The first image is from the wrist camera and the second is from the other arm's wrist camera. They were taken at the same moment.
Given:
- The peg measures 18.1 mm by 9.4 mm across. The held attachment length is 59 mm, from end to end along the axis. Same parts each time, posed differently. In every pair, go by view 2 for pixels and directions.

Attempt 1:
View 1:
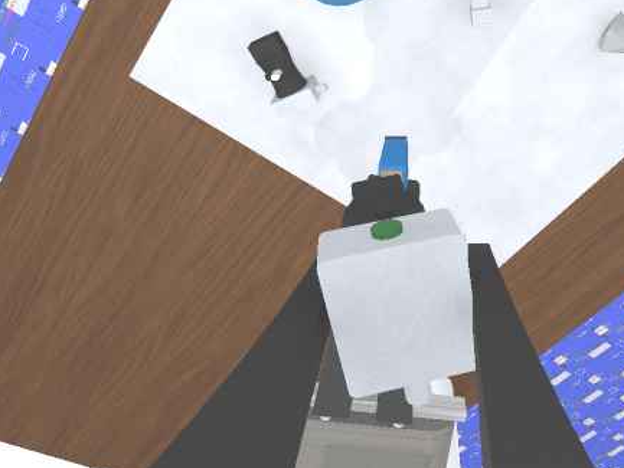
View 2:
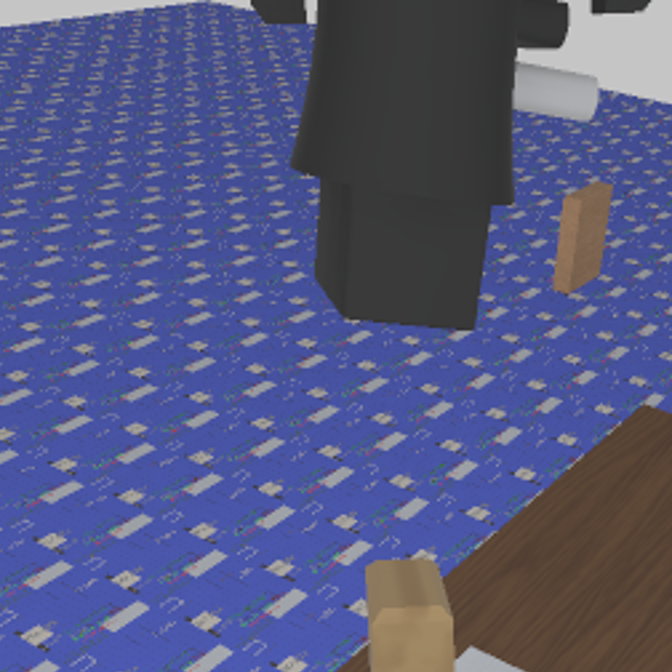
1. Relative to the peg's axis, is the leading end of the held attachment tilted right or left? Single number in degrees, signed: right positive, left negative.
-8

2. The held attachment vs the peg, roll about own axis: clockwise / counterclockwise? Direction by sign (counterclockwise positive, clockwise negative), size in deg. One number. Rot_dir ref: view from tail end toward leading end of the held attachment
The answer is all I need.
8

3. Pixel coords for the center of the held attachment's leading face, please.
(389, 303)

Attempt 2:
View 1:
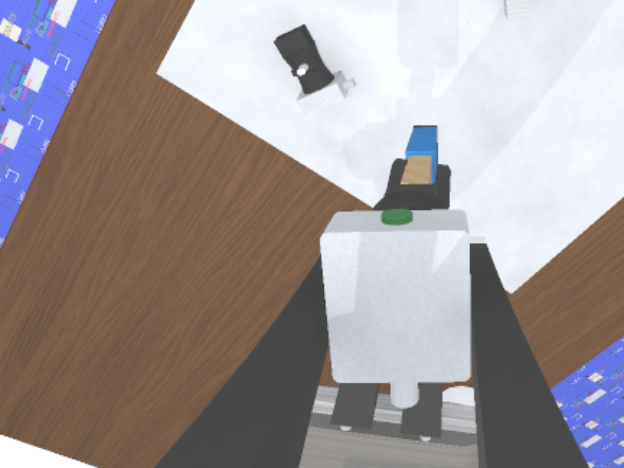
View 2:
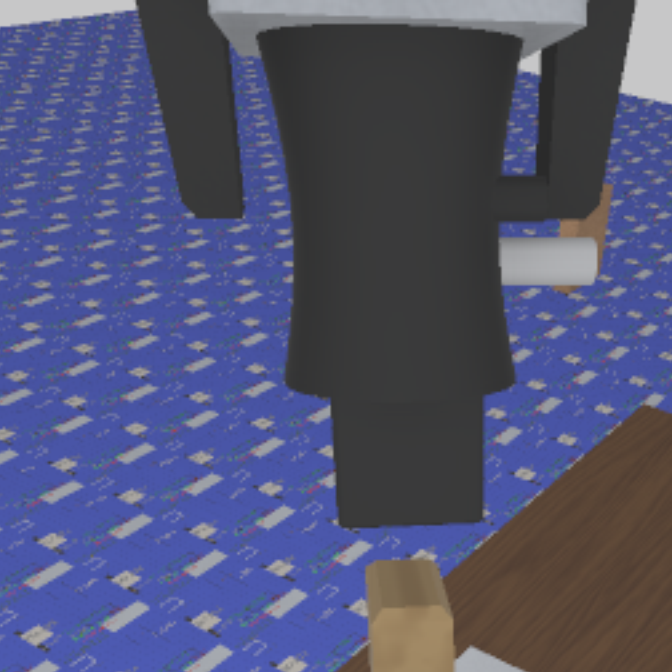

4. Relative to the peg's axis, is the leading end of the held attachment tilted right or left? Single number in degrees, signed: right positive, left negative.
0

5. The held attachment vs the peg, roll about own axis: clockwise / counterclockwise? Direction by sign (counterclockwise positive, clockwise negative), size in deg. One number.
0

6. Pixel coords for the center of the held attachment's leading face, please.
(403, 492)

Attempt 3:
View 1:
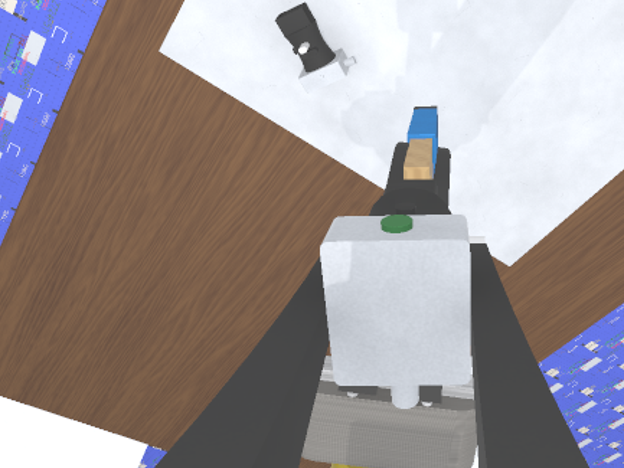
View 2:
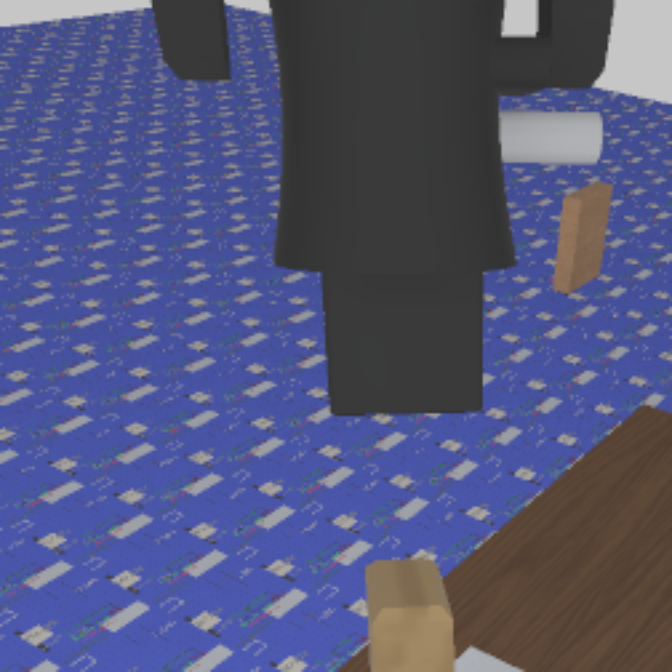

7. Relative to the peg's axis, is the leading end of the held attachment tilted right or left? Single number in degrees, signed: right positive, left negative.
0

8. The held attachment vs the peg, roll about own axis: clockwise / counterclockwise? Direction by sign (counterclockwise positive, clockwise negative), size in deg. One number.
0

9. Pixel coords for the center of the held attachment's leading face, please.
(399, 390)
